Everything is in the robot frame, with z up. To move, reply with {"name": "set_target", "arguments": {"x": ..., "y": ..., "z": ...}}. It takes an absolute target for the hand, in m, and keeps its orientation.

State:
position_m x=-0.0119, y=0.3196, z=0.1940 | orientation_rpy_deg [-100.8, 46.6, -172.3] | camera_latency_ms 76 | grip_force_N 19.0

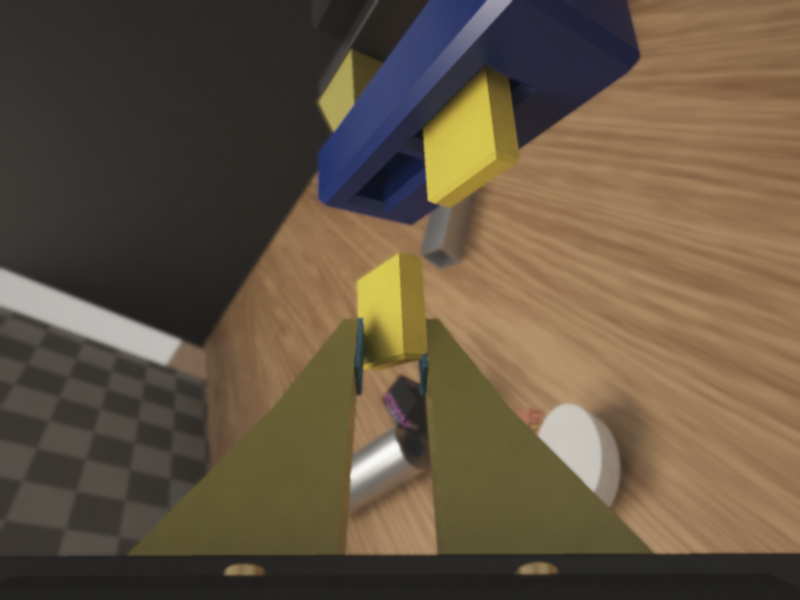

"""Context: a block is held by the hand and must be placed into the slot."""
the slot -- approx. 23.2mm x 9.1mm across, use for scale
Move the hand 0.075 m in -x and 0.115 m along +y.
{"name": "set_target", "arguments": {"x": -0.0869, "y": 0.4346, "z": 0.1940}}
